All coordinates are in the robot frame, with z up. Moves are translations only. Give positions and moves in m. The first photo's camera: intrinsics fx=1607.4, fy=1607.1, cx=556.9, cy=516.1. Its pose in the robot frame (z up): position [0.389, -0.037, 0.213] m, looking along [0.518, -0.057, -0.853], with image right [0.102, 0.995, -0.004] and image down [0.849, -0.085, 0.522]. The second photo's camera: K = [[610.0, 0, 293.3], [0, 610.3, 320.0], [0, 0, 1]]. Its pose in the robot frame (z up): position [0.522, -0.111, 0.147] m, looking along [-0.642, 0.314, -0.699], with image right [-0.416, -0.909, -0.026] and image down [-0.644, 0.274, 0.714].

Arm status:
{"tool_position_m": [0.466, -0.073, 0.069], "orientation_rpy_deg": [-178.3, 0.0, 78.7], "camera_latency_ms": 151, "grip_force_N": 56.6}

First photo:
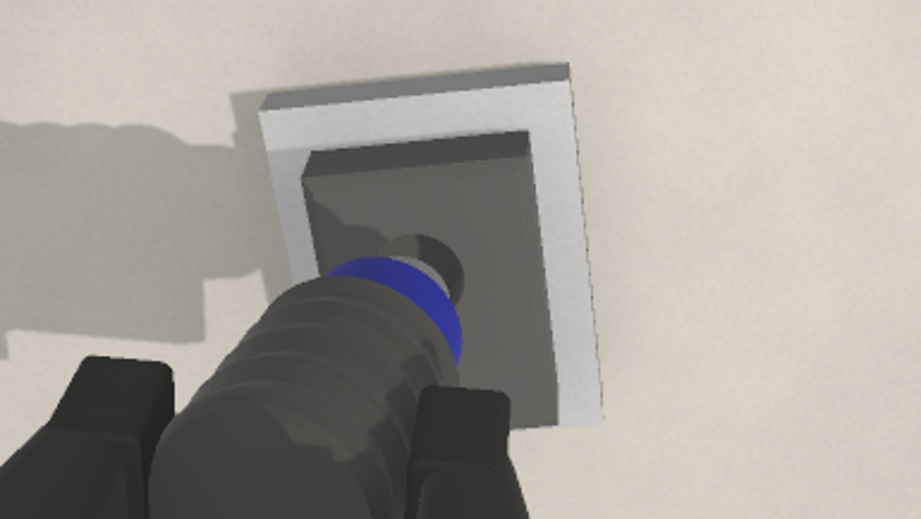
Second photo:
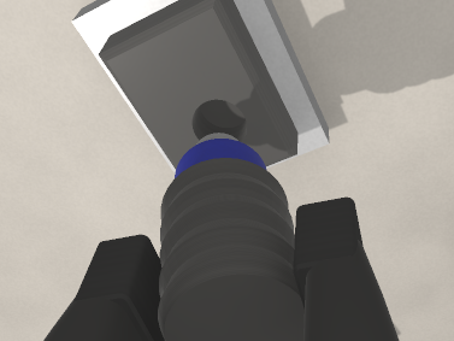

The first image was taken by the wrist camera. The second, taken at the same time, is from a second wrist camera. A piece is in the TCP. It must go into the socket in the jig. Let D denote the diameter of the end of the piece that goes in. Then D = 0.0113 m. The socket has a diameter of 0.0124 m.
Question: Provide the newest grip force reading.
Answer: 56.6 N
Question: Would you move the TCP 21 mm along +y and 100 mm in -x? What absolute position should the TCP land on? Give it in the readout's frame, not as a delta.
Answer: [0.366, -0.052, 0.069]
